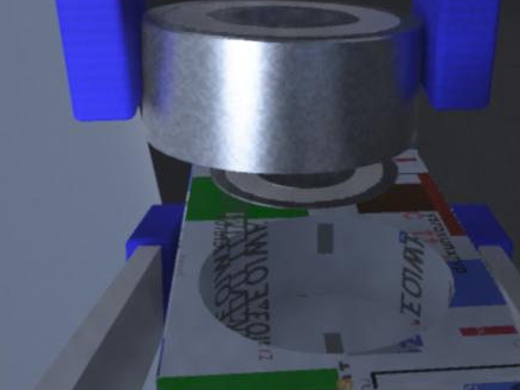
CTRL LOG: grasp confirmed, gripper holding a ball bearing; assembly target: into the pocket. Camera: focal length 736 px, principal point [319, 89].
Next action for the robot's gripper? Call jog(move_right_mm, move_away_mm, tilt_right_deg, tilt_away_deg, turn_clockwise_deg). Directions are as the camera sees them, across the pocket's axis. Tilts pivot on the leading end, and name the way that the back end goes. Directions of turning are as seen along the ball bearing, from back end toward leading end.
jog(7.0, 0.2, -1, -3, 0)
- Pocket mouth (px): [326, 273]
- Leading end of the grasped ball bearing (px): [281, 126]
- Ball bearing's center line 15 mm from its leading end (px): [283, 25]
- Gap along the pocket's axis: 25 mm
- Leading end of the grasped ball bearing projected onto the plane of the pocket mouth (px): [281, 274]
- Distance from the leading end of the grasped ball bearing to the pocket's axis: 7 mm
